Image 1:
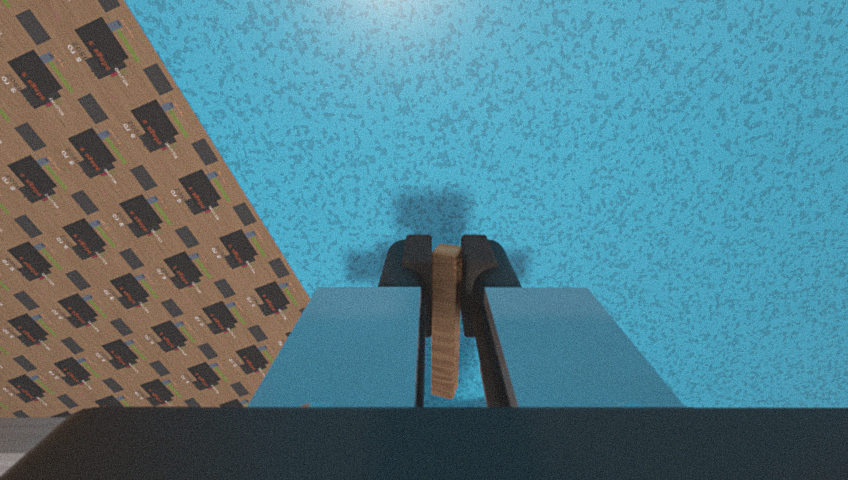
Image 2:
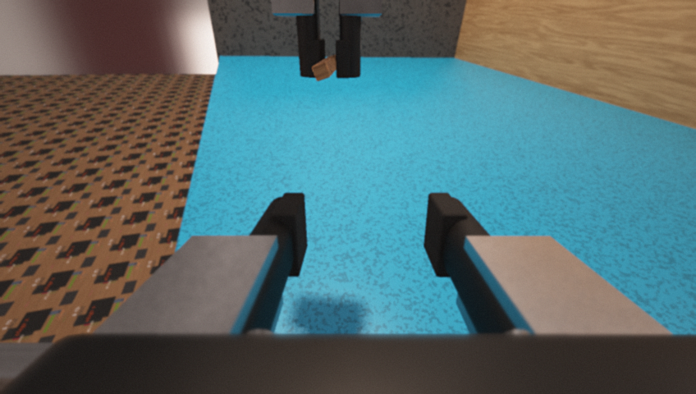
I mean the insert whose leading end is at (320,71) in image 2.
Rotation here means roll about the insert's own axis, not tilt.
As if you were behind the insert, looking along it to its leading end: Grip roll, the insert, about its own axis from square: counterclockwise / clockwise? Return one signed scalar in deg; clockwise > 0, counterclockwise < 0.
19
